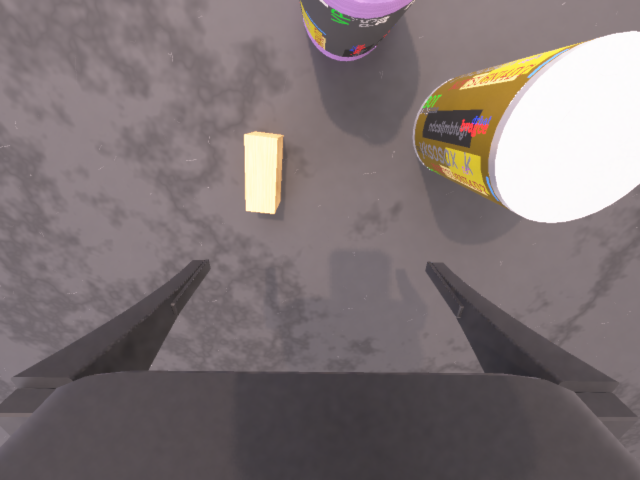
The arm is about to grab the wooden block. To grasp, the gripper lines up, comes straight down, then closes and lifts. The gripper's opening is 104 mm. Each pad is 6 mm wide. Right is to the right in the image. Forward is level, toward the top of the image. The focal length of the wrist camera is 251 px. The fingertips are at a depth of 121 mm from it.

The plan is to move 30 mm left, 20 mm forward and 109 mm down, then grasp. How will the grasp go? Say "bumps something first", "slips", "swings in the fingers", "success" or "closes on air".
success

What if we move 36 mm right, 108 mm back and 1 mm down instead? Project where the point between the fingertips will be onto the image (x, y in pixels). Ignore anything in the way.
[371, 399]

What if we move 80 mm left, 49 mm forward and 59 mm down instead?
[185, 143]
